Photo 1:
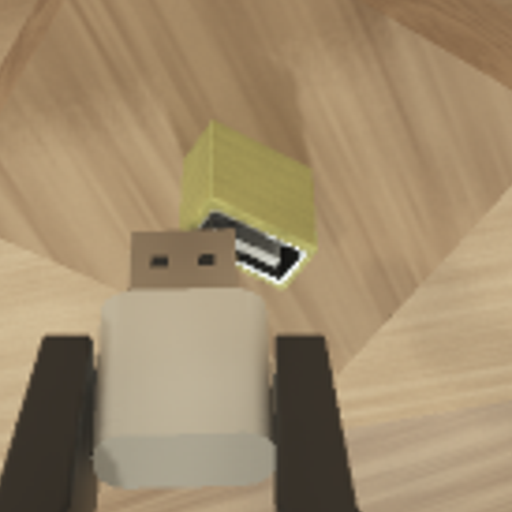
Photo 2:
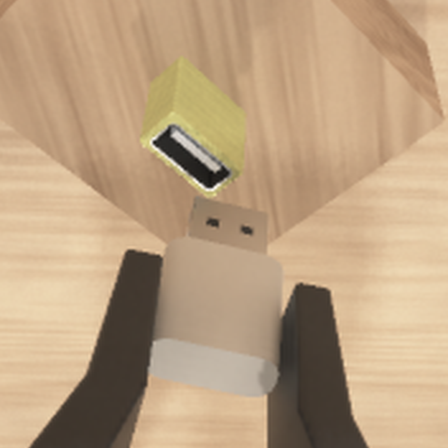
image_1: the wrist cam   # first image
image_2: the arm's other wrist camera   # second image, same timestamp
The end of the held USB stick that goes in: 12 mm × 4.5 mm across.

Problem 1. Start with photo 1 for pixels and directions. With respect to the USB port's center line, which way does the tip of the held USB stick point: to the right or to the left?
left
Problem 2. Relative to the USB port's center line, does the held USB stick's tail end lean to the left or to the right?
right
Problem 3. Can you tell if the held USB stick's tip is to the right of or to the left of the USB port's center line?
left
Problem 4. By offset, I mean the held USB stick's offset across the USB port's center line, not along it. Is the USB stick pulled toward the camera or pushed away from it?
pulled
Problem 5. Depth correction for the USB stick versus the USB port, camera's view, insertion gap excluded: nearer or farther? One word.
farther
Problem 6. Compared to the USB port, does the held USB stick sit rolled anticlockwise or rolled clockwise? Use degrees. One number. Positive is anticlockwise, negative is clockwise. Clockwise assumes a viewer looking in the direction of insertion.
+32
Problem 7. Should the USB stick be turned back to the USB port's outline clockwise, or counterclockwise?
clockwise
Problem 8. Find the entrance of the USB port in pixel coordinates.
[248, 246]
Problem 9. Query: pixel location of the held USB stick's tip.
[183, 243]
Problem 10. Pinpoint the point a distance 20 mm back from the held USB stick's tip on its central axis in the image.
[183, 366]
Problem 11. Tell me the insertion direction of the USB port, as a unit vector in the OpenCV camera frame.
[-0.01, -0.70, 0.72]
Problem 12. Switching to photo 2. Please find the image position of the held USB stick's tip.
[229, 214]
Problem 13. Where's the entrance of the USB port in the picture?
[192, 158]
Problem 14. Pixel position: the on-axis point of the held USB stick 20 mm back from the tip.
[219, 301]
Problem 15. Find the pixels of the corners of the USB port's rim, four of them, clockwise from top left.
[150, 142], [173, 123], [232, 173], [209, 190]
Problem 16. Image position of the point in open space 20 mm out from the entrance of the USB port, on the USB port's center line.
[182, 241]
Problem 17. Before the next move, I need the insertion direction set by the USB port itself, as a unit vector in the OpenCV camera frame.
[0.01, -0.69, 0.72]
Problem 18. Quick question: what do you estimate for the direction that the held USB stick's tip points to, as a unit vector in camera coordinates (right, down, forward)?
[0.04, -0.67, 0.74]
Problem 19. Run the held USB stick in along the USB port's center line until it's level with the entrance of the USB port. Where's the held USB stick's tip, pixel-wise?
[230, 192]
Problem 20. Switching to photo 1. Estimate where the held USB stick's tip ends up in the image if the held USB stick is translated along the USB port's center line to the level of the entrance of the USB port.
[185, 214]
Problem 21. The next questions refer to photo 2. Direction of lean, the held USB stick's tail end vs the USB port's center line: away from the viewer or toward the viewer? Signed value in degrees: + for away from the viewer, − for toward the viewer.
-1
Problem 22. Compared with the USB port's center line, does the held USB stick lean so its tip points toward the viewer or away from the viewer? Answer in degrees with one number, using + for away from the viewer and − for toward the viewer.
+1
